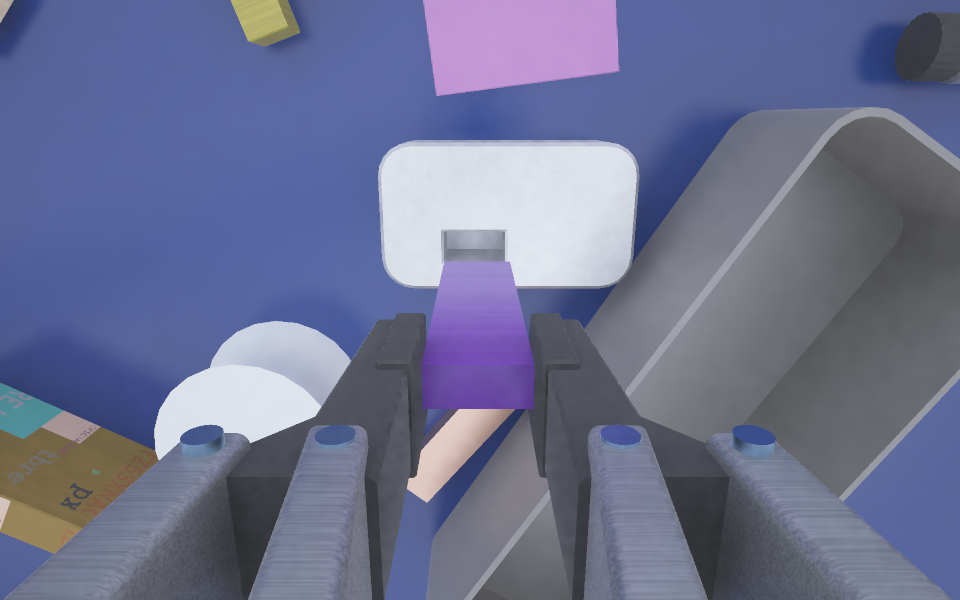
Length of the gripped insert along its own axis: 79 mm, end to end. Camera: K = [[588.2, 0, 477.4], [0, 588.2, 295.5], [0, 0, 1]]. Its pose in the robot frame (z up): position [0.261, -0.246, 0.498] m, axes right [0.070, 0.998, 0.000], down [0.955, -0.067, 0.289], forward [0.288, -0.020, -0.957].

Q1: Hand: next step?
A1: Shift the gripped insert 1.0 mm left. Then slide it straight in.

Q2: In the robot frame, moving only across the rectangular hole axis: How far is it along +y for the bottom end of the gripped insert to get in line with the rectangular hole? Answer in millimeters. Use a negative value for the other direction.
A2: -1.0

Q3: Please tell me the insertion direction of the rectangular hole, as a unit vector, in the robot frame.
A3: [0.00, 0.00, -1.00]

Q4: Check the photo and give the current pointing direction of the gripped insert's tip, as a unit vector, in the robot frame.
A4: [0.00, 0.00, -1.00]

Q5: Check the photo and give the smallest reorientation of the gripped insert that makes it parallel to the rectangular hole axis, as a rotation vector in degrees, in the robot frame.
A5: [0, 0, 0]

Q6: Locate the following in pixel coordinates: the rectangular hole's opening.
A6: [474, 247]

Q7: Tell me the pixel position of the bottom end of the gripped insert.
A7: [477, 274]

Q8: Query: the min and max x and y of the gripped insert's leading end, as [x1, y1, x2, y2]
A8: [444, 261, 509, 288]

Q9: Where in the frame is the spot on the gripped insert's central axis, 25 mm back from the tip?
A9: [477, 298]

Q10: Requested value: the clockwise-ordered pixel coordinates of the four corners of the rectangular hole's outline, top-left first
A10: [443, 232], [505, 232], [504, 262], [444, 262]

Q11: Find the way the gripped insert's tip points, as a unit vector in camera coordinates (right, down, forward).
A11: [0.00, -0.29, 0.96]

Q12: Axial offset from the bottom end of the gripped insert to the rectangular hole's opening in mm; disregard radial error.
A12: Unclear from nearly end-on: roughly 25 to 48 mm. A look from the side would help.

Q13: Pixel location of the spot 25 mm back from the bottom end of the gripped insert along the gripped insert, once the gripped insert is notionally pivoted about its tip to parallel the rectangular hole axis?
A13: [476, 298]

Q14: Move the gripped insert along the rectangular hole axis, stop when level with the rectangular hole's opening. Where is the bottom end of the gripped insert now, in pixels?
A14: [477, 247]
